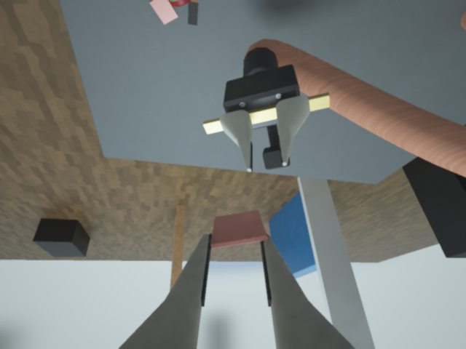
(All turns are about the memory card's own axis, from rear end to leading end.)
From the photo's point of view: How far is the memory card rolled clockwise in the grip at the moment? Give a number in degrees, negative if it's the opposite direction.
-9
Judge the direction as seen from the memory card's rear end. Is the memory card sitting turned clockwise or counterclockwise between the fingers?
Counterclockwise
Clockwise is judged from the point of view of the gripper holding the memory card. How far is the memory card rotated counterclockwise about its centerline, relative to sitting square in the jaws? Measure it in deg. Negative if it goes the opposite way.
9
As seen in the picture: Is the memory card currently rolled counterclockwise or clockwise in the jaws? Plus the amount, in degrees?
Counterclockwise, 9°
